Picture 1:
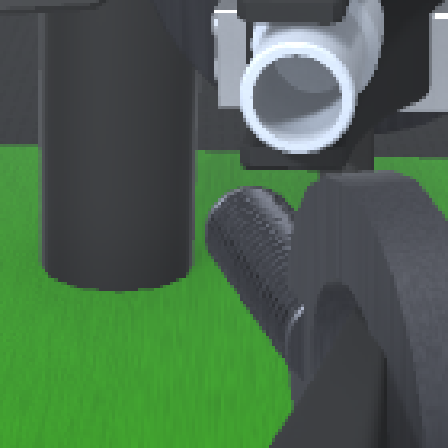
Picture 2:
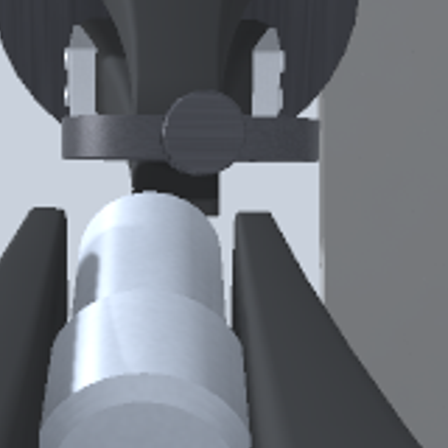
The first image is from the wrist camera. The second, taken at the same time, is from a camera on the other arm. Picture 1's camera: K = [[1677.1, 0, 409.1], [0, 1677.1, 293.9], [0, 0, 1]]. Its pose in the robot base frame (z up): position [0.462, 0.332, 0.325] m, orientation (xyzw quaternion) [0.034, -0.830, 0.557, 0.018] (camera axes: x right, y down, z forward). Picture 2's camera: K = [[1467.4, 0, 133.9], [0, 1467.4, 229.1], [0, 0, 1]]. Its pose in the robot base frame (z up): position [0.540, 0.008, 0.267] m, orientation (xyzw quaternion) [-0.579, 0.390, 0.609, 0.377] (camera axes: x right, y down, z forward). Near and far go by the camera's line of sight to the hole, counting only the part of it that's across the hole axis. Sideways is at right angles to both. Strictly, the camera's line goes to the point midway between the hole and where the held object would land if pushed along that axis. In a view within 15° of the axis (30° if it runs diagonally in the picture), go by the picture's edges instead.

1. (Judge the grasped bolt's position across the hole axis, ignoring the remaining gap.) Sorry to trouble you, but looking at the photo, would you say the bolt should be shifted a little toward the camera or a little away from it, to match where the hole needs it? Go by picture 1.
toward
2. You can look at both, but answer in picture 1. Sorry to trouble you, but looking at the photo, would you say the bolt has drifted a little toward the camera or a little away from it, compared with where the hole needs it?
away
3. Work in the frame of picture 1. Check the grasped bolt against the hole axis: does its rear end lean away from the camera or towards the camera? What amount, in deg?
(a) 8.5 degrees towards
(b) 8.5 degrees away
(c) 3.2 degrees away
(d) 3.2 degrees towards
a
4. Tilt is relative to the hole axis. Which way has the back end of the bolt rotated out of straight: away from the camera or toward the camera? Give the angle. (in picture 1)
Toward the camera, 8.5°
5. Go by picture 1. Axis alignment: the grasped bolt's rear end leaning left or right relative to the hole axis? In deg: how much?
Right, 20.3 degrees
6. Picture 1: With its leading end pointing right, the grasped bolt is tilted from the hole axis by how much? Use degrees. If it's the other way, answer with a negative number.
-20.3
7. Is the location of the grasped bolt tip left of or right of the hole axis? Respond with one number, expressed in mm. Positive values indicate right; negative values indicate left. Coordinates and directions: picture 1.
-0.4
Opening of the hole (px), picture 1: (297, 99)
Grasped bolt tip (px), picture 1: (248, 227)
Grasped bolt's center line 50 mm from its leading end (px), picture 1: (409, 431)
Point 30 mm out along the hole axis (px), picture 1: (268, 182)
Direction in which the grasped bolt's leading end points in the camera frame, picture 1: [-0.34, -0.36, 0.87]
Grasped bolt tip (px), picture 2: (204, 132)
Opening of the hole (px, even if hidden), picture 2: (150, 255)
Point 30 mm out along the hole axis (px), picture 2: (153, 145)
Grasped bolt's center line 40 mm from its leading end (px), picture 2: (191, 139)
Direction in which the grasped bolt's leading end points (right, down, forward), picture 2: [0.00, 0.04, -1.00]
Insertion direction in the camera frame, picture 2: [-0.02, 0.41, -0.91]
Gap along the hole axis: 28.0 mm
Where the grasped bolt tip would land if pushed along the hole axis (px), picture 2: (210, 233)
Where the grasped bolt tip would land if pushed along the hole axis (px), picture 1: (277, 145)
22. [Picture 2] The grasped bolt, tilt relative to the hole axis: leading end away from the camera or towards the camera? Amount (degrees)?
Towards, 21.9 degrees
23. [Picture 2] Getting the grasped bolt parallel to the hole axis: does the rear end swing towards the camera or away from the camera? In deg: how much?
Towards, 21.9 degrees
